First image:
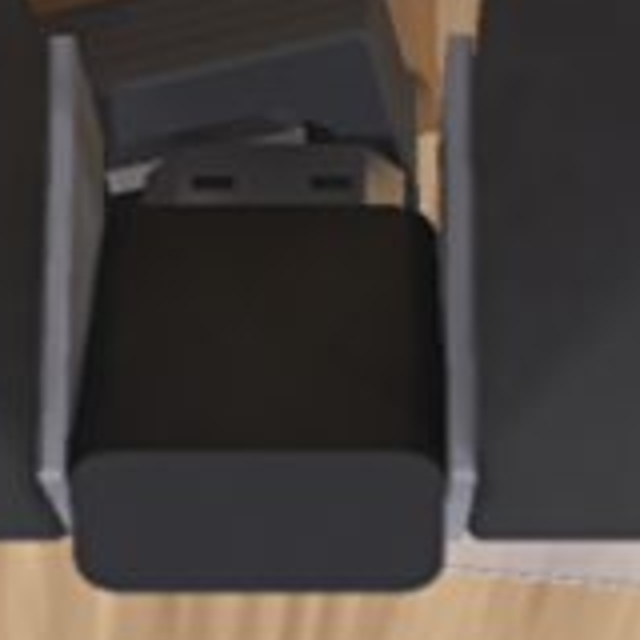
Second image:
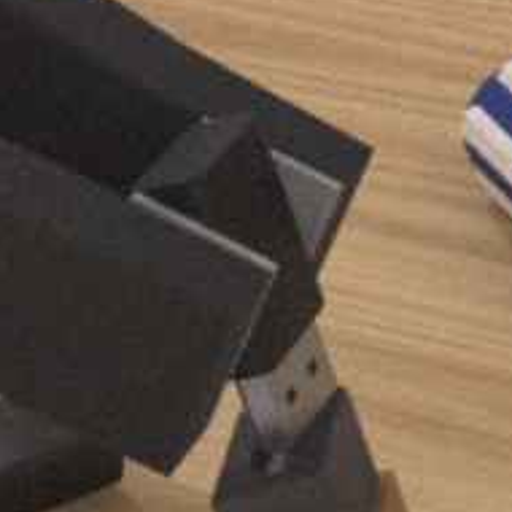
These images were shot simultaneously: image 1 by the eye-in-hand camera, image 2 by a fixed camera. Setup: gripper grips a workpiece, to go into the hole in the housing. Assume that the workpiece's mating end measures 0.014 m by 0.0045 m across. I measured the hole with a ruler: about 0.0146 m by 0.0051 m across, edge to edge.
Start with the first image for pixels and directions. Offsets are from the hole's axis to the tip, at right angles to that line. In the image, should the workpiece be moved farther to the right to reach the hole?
No
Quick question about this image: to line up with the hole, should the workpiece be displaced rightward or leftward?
It should be displaced leftward.
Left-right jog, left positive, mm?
4 mm
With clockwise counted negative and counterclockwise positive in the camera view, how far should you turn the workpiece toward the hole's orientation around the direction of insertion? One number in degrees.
+14°
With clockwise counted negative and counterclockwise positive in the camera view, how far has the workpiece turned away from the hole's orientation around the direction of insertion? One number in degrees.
-14°
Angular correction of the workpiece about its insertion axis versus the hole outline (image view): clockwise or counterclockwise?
counterclockwise
